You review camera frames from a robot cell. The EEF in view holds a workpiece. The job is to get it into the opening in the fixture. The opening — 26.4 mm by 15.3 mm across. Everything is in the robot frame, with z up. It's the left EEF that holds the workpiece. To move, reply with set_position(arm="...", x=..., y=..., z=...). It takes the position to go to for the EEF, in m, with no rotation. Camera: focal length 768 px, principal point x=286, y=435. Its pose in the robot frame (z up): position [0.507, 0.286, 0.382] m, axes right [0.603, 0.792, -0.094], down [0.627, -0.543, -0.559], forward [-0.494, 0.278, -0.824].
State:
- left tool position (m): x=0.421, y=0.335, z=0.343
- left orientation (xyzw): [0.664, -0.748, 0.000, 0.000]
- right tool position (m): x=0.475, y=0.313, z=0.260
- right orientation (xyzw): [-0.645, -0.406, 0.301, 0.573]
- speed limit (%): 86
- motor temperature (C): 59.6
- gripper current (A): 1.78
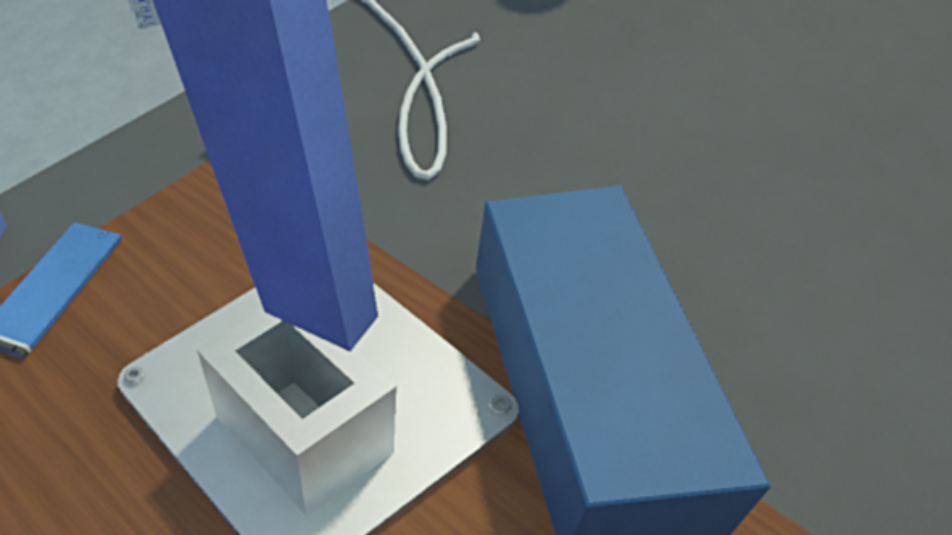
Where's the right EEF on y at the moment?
0.313
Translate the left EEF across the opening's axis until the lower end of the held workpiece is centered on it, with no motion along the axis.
set_position(arm="left", x=0.408, y=0.336, z=0.343)
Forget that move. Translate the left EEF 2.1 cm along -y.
set_position(arm="left", x=0.421, y=0.314, z=0.343)
